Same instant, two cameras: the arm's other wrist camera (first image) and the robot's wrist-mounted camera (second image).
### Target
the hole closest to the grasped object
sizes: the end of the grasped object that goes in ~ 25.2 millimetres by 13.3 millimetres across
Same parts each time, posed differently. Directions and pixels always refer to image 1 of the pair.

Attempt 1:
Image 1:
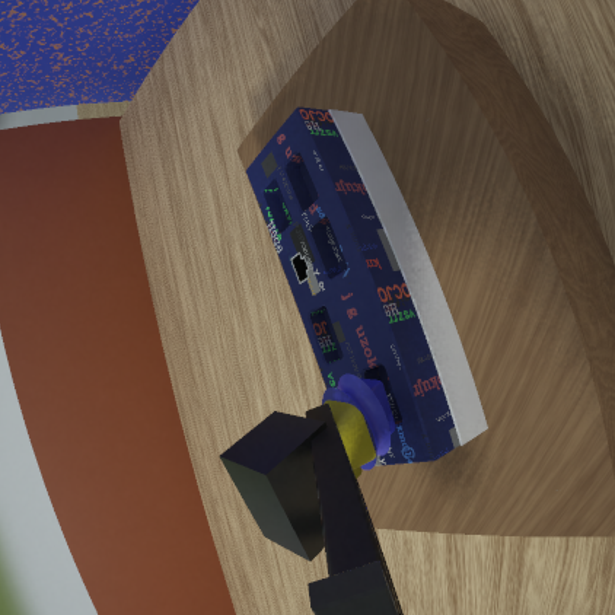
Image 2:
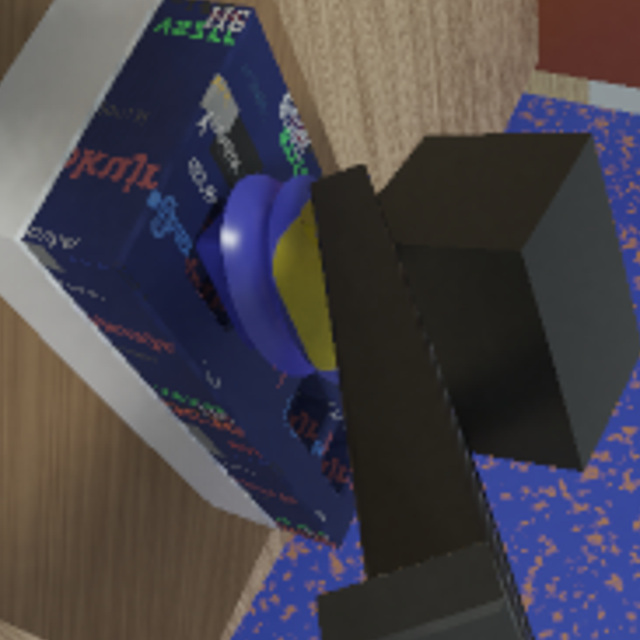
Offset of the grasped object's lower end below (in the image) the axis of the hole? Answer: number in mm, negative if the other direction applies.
1.8
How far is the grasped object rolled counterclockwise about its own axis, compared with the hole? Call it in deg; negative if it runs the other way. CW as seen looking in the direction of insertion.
-19
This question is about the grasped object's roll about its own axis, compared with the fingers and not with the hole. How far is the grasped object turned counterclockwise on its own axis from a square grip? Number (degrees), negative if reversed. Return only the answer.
0
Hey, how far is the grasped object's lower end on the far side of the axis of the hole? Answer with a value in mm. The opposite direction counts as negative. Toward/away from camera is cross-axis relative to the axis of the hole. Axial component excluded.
-1.0
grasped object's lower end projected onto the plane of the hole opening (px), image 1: (384, 400)

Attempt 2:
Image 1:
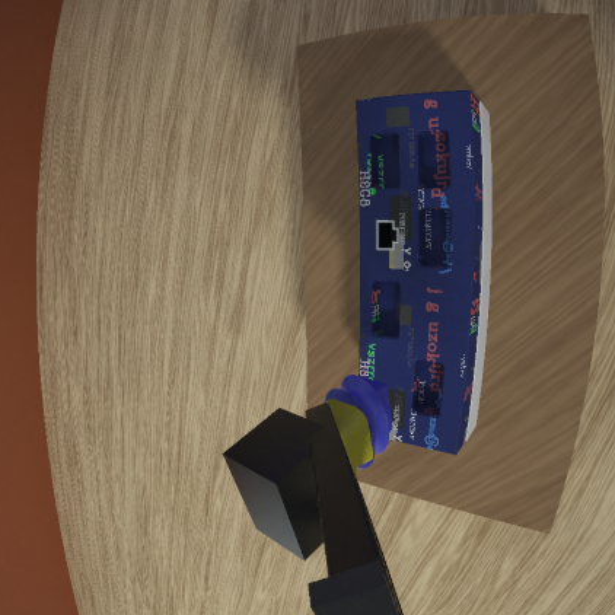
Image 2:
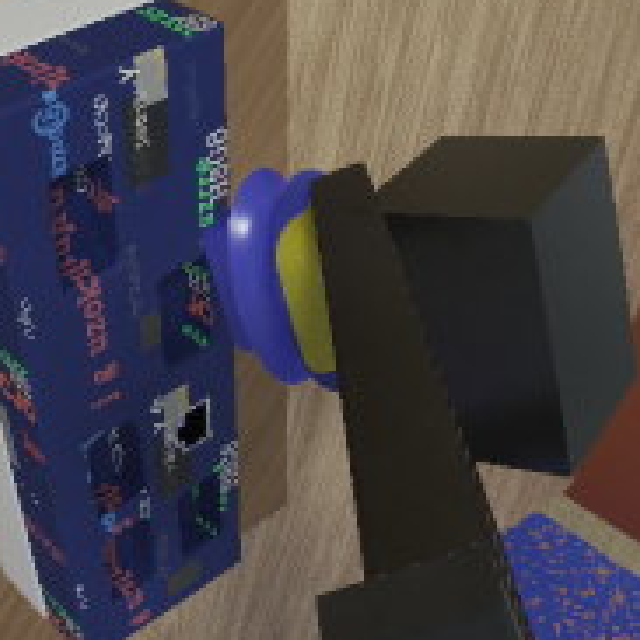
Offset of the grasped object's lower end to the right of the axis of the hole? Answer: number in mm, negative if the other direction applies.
-11.9
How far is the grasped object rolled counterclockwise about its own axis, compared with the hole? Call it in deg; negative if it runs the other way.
0
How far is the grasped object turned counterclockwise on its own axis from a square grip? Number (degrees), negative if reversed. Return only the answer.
-10
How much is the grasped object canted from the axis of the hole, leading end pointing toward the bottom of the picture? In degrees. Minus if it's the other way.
-19
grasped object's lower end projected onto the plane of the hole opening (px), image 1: (403, 383)
